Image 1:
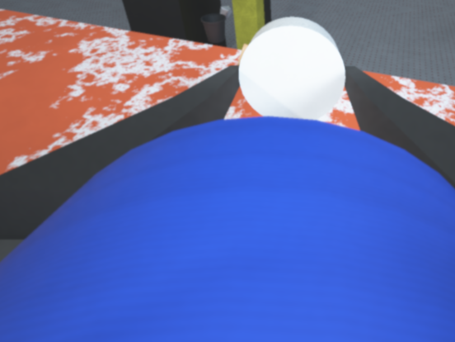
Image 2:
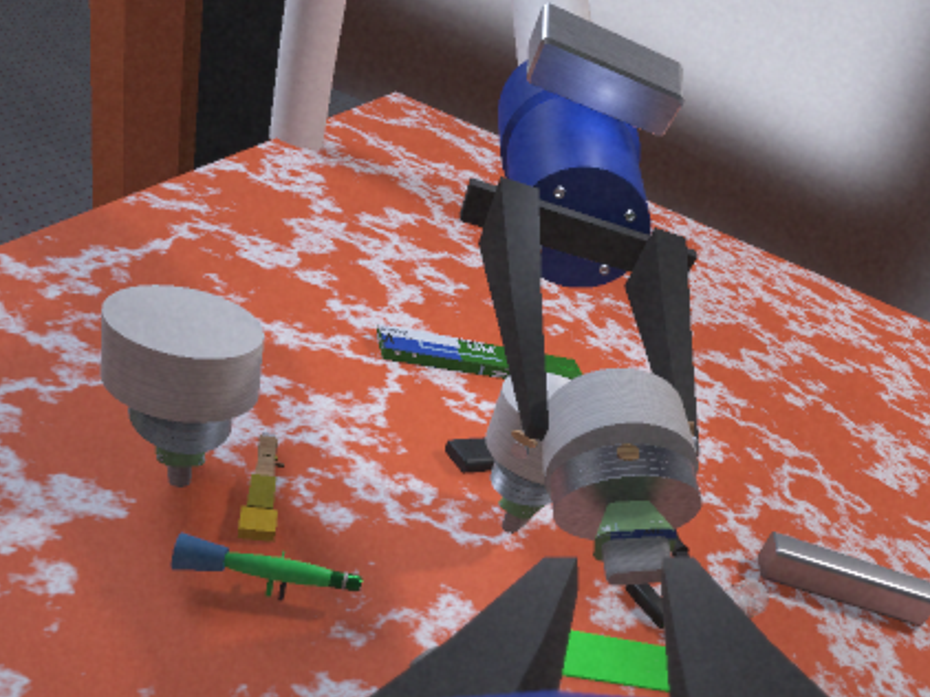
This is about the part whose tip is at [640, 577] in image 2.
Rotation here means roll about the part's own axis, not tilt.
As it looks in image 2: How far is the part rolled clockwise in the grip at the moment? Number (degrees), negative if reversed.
-19

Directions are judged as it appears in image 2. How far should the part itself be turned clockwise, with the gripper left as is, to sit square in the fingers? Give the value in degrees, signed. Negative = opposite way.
19

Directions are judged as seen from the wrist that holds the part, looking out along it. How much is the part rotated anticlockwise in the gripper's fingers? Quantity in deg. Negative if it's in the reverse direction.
-19

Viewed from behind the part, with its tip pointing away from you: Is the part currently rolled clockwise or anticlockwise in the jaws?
clockwise
